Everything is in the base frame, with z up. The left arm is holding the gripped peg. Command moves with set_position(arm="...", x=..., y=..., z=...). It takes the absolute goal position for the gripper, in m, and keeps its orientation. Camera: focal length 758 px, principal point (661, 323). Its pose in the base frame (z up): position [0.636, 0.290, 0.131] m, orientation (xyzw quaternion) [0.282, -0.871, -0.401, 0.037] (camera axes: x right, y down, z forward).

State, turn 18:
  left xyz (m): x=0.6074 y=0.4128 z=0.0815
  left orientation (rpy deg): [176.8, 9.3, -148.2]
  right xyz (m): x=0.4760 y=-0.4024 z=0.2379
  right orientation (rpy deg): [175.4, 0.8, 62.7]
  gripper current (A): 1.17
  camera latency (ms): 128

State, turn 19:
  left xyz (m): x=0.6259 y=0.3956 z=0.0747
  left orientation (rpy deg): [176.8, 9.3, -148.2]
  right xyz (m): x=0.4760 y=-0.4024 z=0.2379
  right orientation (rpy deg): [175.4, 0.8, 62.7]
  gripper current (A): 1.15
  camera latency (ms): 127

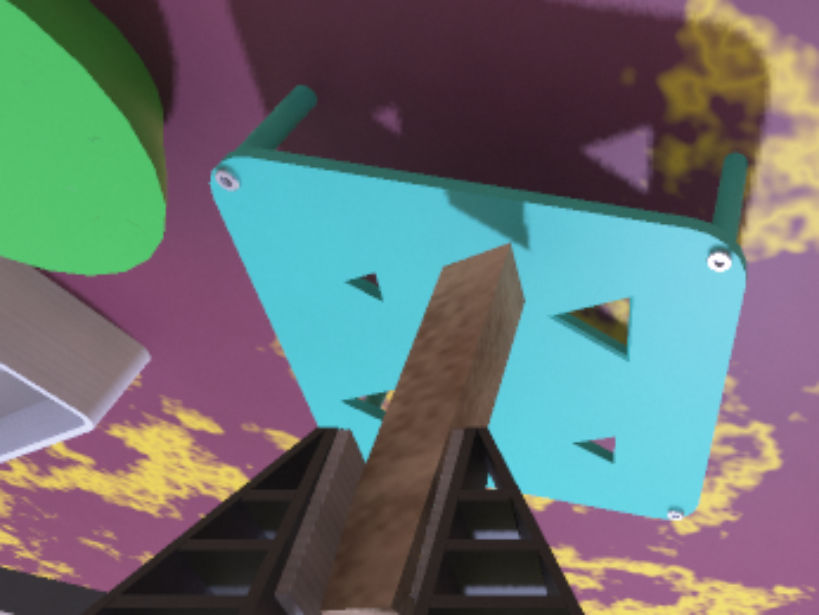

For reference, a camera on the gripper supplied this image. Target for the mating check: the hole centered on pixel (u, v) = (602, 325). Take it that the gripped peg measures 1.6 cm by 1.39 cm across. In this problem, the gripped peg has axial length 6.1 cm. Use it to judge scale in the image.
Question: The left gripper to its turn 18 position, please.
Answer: set_position(arm="left", x=0.6074, y=0.4128, z=0.0815)
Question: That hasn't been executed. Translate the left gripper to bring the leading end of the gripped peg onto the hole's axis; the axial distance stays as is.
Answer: set_position(arm="left", x=0.6006, y=0.4039, z=0.0747)
